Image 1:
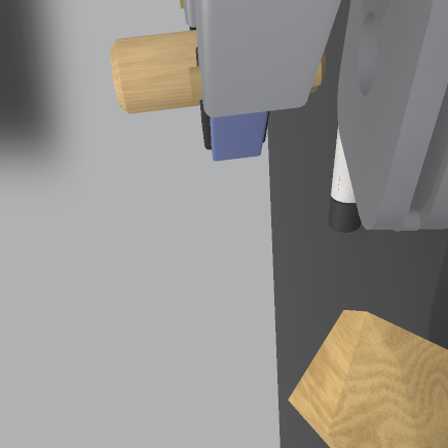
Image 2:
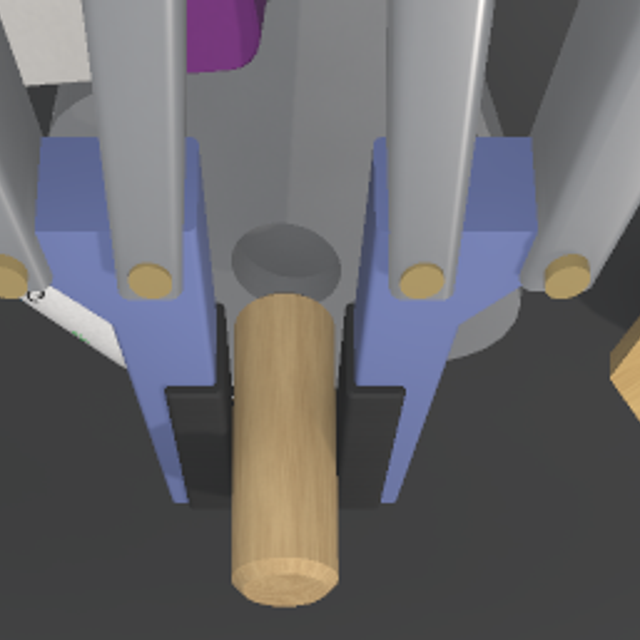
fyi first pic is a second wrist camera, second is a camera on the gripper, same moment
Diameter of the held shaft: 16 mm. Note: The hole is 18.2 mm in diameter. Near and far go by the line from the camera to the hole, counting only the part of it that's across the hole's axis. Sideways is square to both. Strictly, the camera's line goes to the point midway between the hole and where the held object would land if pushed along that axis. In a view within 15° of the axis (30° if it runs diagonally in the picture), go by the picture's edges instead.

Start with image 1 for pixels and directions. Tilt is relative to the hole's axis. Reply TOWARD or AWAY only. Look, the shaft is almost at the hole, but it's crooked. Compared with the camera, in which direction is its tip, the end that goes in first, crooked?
AWAY
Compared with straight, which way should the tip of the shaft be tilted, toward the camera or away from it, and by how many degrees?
Toward the camera, 3°
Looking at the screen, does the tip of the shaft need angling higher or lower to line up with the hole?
Lower
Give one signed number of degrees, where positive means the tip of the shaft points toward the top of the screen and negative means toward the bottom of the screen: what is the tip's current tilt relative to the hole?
6
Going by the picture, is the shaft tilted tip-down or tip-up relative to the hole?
tip-up
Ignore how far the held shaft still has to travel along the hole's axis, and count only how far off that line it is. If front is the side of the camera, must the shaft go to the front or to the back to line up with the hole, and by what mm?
To the back, 2.1 mm.
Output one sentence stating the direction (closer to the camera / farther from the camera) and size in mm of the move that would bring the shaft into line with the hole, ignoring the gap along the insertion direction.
Move it 2.1 mm farther from the camera.
